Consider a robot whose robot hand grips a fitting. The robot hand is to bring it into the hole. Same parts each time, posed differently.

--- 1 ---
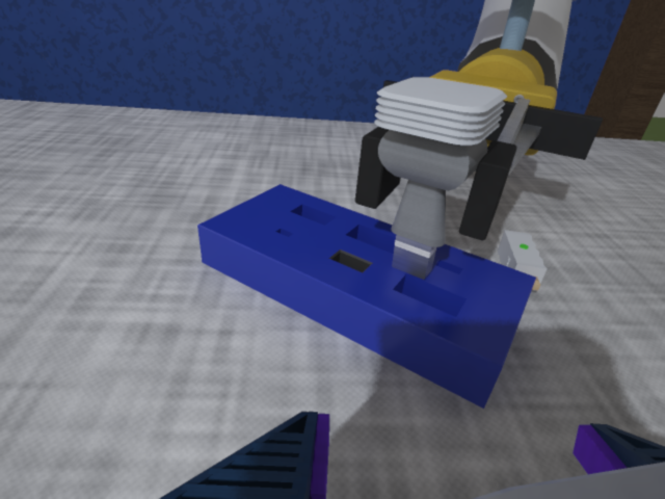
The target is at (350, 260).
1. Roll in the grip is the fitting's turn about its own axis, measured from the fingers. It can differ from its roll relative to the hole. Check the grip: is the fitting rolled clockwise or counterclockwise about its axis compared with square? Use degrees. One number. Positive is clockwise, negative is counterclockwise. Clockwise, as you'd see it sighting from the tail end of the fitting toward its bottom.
7.3
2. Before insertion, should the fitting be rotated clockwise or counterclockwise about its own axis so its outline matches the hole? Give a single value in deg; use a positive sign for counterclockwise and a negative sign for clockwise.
1.1
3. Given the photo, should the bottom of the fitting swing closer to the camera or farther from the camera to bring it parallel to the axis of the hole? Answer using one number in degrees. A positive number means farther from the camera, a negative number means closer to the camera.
-0.8
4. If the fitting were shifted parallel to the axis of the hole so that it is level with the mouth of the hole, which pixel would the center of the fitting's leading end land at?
(411, 270)
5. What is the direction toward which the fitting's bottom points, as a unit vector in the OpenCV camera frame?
[-0.04, 0.83, 0.56]

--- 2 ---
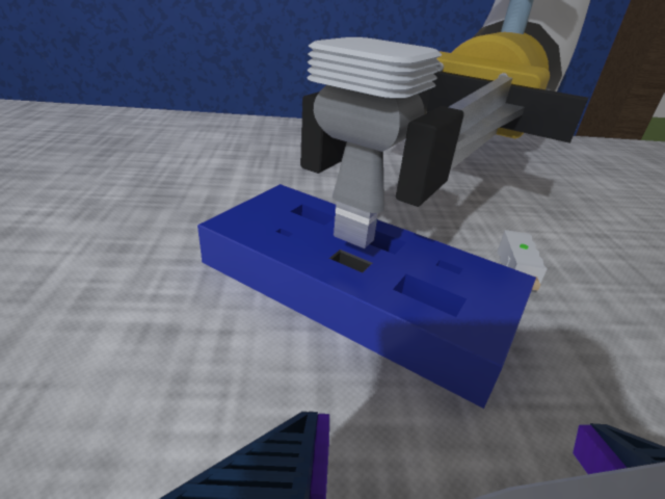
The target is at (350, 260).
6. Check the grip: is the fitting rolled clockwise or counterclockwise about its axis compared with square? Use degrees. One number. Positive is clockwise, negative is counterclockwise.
0.0
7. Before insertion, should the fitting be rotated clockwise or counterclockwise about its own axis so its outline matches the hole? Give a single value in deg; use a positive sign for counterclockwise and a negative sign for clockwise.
0.0
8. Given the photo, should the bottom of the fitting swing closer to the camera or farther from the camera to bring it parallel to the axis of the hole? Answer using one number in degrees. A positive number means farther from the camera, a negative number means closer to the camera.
0.0
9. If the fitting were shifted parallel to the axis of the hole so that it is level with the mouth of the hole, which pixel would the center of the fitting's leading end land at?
(350, 260)
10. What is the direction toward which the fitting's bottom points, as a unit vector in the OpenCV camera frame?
[-0.08, 0.83, 0.55]

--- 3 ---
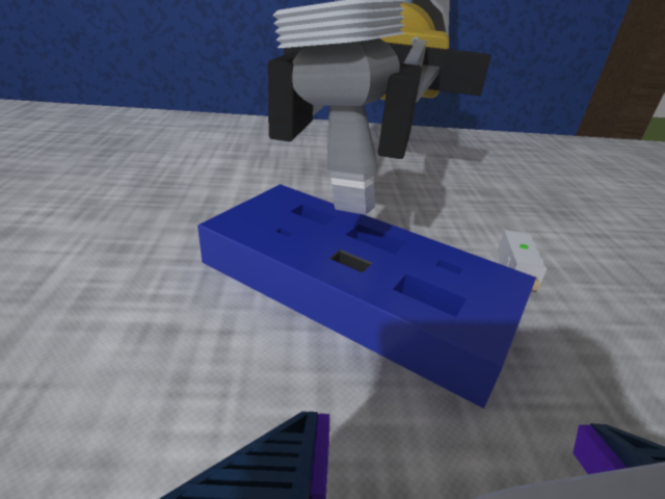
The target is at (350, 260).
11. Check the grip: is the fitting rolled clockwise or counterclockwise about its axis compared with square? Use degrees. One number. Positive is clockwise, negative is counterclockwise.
21.1
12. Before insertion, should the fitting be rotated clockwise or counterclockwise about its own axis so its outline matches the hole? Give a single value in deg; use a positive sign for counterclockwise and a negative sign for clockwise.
1.5
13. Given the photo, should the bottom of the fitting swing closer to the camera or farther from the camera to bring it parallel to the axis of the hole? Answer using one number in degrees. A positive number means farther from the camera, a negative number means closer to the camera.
3.7
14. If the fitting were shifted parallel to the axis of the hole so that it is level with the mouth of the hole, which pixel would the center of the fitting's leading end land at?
(349, 254)
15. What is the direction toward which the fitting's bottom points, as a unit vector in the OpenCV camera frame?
[0.10, 0.87, 0.48]

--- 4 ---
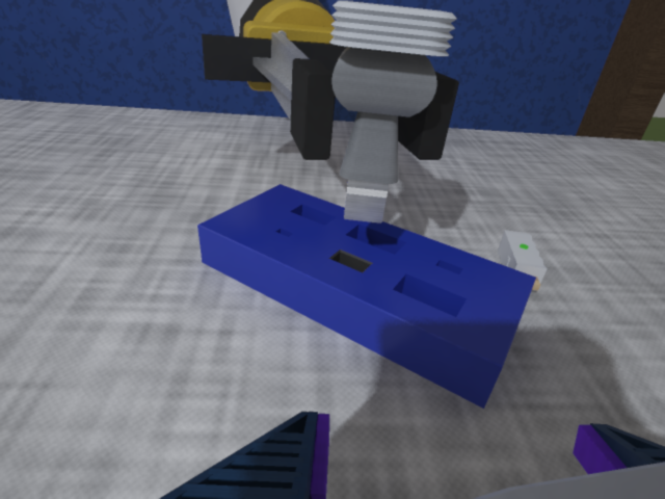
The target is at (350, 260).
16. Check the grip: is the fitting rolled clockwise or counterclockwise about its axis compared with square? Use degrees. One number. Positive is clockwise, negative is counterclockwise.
17.6
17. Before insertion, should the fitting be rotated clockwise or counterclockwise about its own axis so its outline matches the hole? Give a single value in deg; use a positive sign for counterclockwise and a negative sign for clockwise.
-28.8
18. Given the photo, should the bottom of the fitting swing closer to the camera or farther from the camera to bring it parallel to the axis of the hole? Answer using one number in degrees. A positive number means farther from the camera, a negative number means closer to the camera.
1.5
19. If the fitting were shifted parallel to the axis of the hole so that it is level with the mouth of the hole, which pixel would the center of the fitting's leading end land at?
(356, 262)
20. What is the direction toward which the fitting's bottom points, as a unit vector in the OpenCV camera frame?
[-0.09, 0.84, 0.53]

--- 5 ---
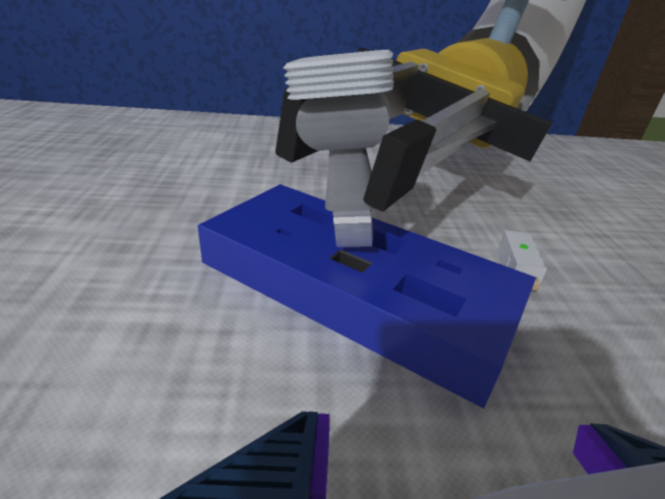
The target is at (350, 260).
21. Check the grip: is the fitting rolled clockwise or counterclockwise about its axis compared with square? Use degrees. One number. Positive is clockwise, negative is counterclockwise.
-24.9
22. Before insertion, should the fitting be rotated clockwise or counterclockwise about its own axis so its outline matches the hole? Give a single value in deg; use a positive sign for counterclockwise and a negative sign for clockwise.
-24.6
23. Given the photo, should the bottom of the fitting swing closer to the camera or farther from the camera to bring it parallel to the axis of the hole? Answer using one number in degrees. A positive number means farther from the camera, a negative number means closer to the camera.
4.5
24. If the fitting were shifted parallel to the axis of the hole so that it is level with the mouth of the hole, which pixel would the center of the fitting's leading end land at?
(353, 256)
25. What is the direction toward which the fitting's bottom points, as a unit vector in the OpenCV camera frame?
[0.10, 0.88, 0.46]

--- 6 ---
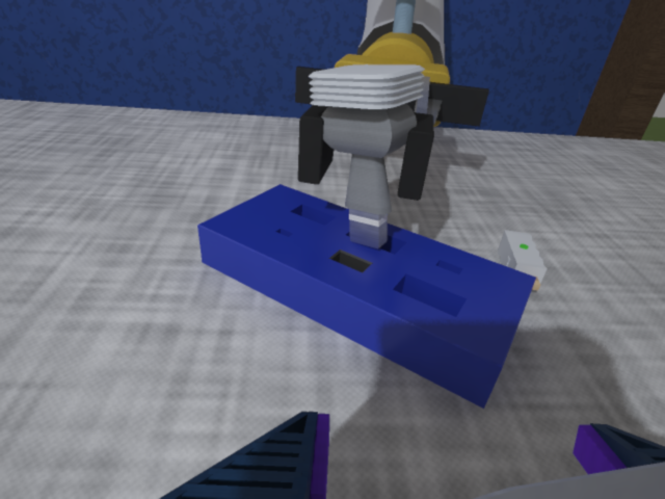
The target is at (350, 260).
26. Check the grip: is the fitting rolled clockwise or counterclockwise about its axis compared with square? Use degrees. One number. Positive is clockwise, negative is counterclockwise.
24.2
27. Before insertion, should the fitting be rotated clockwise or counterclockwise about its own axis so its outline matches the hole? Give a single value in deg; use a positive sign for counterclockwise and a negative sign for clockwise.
2.7
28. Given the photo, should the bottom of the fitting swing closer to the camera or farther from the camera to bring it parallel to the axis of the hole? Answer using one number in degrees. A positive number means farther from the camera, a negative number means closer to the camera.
3.7
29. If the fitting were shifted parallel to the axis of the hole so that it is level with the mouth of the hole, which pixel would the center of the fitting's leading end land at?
(367, 245)
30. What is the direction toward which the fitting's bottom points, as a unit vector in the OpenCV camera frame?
[0.05, 0.88, 0.48]

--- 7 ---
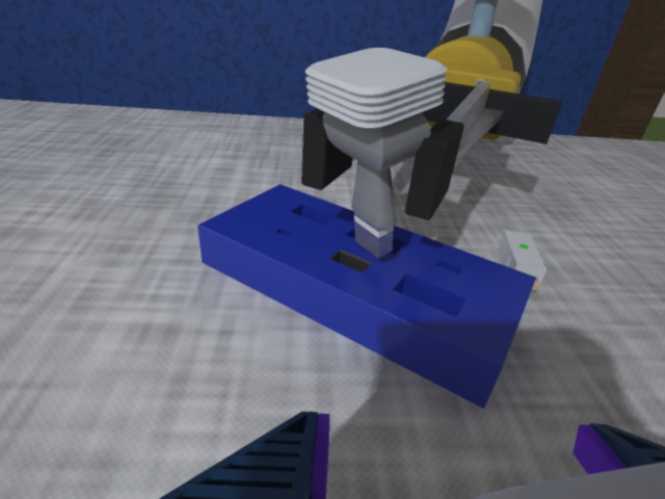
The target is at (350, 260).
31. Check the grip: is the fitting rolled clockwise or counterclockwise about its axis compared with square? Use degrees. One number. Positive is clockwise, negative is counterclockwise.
27.9
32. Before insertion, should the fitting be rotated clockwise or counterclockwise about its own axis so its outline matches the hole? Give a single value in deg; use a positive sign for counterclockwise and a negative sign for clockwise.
21.1
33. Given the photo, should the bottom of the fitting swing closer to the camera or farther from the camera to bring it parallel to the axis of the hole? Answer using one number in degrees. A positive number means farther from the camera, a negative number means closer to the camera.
-7.5
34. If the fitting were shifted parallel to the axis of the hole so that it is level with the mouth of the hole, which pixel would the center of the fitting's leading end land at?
(371, 261)
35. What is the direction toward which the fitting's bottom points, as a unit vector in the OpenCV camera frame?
[0.06, 0.77, 0.64]

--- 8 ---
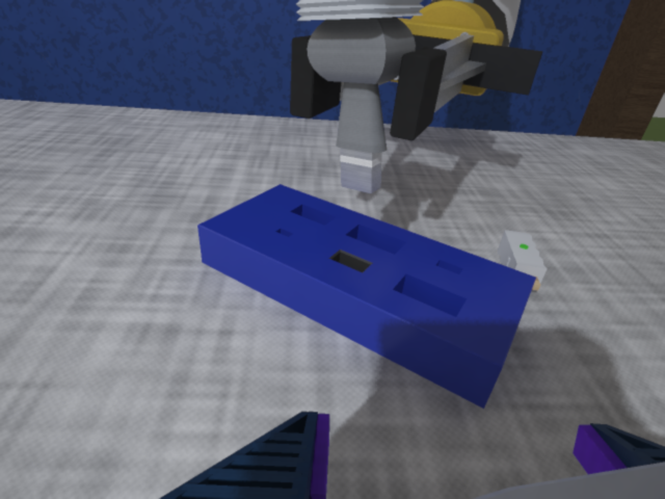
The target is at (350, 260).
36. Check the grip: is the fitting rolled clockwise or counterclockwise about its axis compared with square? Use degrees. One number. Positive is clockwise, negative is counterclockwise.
12.4
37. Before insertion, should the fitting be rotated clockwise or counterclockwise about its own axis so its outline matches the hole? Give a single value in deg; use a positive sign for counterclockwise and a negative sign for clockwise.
4.1
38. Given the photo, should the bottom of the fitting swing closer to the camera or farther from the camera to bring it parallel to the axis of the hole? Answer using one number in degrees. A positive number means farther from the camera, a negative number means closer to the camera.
3.0
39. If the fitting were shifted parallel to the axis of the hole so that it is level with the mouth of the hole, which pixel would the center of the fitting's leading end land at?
(353, 244)
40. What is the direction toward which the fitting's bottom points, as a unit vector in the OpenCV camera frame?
[0.04, 0.87, 0.50]
